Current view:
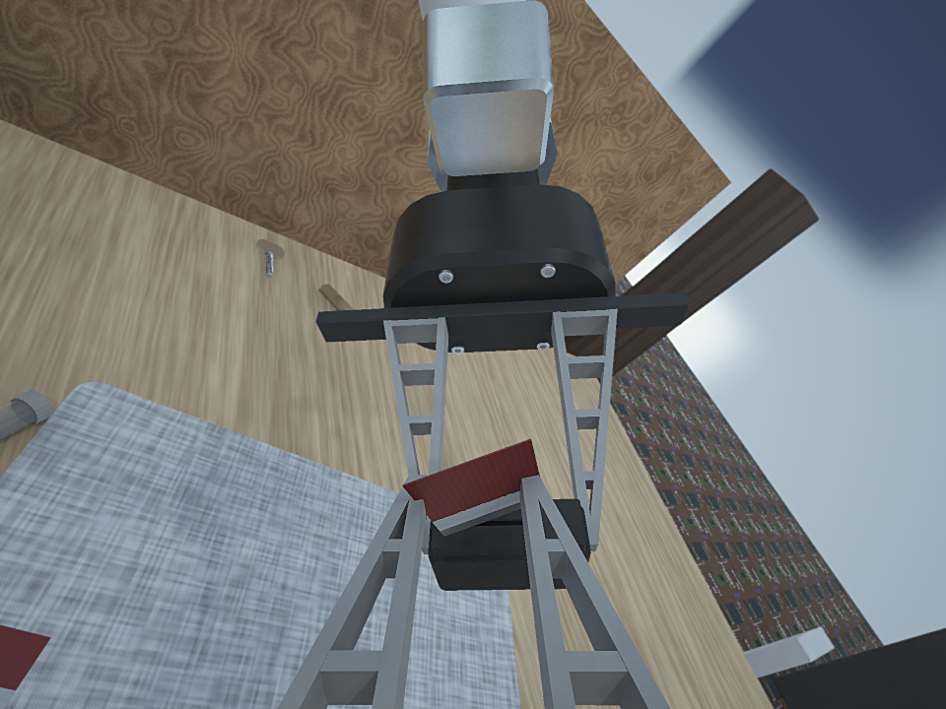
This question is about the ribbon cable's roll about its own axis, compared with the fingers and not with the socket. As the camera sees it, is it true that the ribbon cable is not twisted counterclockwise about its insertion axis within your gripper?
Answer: No
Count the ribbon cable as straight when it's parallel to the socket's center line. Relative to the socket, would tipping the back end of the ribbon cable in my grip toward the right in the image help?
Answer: Yes
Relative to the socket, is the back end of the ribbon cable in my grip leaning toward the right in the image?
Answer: No
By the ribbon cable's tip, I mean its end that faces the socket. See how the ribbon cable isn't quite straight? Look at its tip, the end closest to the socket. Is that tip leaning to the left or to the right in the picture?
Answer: Right
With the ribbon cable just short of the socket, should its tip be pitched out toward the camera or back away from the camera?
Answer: Out toward the camera
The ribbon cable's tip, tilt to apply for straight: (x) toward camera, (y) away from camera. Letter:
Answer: x
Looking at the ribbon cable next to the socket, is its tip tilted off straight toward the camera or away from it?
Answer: Its tip is tilted off away from the camera.
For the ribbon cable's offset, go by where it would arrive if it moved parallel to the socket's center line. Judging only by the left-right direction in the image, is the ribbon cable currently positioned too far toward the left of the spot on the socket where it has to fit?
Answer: Yes
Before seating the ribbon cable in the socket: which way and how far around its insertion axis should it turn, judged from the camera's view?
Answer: clockwise 16°
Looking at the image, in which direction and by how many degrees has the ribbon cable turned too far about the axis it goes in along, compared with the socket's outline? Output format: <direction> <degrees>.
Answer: counterclockwise 16
